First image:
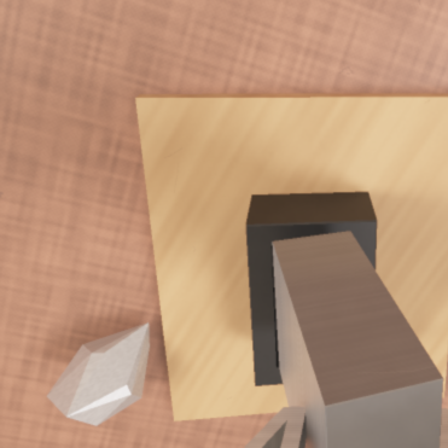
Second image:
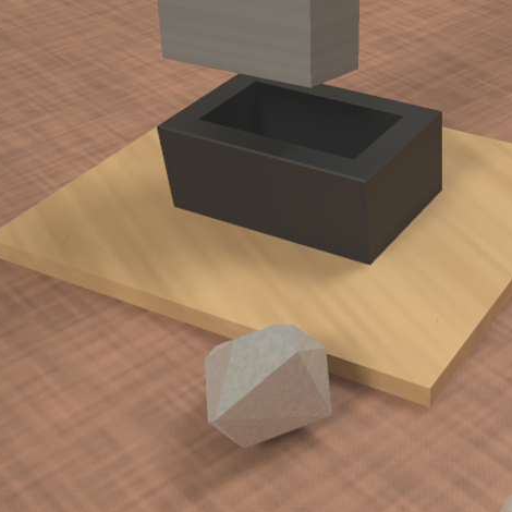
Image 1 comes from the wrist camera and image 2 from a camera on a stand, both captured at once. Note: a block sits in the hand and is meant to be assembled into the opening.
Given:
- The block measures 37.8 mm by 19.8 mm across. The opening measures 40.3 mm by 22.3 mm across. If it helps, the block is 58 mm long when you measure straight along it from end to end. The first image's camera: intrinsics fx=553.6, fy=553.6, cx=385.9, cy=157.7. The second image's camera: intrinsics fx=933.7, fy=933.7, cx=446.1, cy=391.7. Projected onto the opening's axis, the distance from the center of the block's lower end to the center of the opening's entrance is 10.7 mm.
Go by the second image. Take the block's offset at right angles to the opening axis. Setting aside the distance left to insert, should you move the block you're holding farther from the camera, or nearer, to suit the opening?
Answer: Nearer
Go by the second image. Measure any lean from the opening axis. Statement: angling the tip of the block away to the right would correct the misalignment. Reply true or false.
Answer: true
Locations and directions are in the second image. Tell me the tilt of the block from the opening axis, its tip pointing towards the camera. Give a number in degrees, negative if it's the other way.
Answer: 9
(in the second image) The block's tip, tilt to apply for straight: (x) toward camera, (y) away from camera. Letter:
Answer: y
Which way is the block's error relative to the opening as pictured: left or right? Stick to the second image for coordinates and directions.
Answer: Left
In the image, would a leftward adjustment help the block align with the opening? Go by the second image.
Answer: No
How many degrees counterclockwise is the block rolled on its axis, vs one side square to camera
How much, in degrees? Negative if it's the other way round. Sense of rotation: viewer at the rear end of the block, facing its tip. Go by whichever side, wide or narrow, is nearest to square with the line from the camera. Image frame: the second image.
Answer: -35
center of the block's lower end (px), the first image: (314, 301)
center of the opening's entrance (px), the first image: (313, 307)
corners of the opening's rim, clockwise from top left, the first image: (271, 246), (353, 242), (351, 362), (276, 367)
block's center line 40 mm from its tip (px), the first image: (356, 409)
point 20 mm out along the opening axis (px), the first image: (315, 353)
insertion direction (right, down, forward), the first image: [-0.15, -0.33, 0.93]
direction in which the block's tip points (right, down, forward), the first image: [-0.32, -0.30, 0.90]
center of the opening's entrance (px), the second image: (301, 117)
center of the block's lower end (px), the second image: (261, 63)
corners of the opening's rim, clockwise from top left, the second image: (198, 119), (255, 80), (403, 116), (353, 159)
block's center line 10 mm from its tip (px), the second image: (259, 15)
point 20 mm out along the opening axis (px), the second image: (292, 29)
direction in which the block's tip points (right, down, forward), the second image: [-0.07, 0.84, 0.54]
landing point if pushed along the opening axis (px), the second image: (267, 109)
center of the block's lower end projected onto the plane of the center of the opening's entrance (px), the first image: (313, 279)
